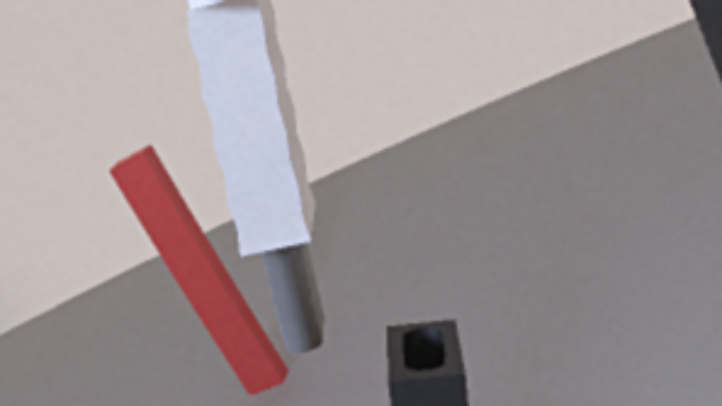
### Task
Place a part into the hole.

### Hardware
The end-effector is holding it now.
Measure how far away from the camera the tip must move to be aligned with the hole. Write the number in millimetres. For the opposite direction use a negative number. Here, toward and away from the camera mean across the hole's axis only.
-5.9

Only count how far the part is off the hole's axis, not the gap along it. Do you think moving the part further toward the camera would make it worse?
No

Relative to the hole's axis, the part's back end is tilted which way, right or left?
Left

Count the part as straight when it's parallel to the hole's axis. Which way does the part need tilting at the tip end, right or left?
Left

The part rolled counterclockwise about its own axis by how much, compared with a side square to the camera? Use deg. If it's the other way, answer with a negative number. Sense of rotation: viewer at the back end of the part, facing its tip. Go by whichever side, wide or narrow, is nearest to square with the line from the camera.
-6.7

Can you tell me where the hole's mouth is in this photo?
x=423, y=348

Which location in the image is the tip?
x=306, y=334

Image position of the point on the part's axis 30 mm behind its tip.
x=234, y=21

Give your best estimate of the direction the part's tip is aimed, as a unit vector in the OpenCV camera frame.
[0.16, 0.91, 0.37]

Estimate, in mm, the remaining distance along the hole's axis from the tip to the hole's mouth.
0.6 mm

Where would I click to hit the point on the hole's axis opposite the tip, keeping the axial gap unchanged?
x=423, y=342

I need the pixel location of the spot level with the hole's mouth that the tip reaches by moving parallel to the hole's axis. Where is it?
x=306, y=339
